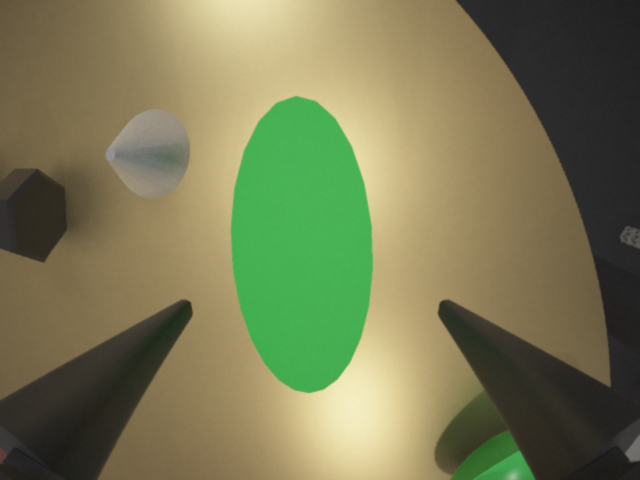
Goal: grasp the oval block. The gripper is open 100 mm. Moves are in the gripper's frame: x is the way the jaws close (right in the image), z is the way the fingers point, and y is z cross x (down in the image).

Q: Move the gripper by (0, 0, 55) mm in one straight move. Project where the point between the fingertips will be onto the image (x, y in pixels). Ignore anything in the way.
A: (315, 263)

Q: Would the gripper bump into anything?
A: Yes.

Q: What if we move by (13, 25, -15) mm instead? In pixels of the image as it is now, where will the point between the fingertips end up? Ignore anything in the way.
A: (350, 385)

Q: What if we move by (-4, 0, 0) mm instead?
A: (305, 312)
